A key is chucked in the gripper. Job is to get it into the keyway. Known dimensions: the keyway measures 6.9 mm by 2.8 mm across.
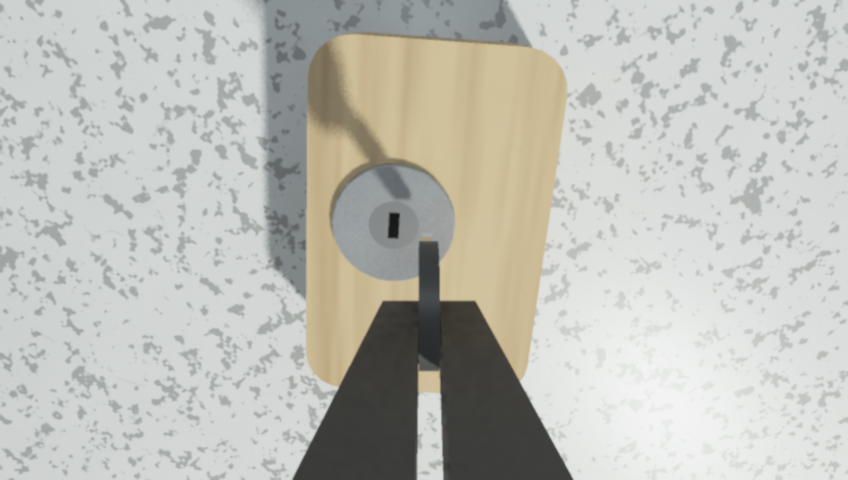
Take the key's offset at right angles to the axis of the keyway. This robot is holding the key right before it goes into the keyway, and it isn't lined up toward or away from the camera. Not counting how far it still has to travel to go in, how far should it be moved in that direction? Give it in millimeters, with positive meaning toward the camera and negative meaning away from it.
-1.0 mm
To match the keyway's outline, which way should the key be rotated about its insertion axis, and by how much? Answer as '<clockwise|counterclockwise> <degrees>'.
clockwise 4
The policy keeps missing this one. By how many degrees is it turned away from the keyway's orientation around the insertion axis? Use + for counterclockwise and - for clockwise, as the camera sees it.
4°
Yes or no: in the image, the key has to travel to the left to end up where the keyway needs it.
Yes
